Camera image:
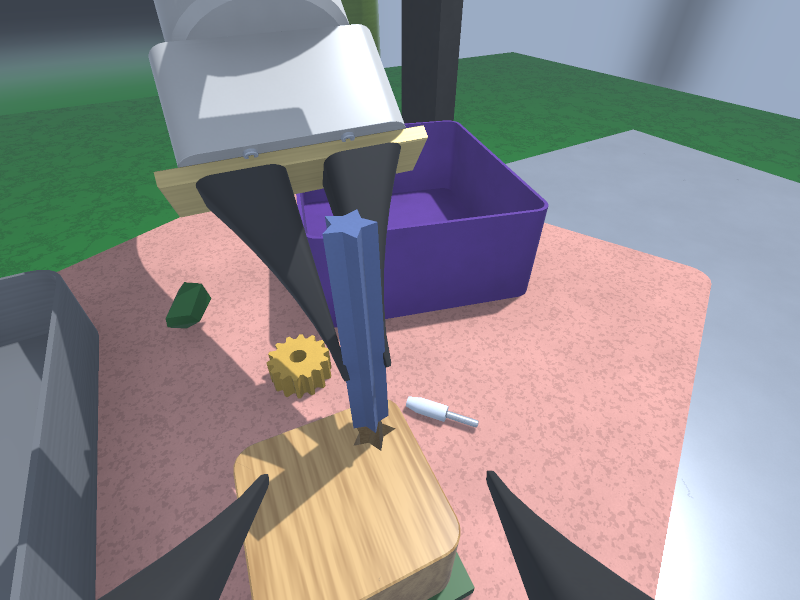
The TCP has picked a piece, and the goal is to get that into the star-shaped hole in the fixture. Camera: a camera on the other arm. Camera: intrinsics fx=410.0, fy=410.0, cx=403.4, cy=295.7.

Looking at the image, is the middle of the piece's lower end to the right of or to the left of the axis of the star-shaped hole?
left
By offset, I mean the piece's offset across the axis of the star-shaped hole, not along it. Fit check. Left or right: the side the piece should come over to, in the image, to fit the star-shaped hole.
Right
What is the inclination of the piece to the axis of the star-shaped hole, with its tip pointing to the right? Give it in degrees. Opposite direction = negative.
1
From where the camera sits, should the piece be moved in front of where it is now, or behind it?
in front
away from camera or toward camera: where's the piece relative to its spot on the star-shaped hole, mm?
away from camera, 2.4 mm
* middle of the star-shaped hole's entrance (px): (372, 431)
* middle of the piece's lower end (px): (369, 417)
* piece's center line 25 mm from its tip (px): (365, 378)
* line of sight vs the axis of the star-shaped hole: 32 degrees
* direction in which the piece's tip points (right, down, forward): [0.01, 0.76, 0.65]
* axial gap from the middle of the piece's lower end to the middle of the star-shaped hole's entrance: 6.6 mm
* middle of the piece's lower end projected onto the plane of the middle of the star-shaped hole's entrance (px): (370, 426)
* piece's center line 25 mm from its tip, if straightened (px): (366, 378)
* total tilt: 1 degree
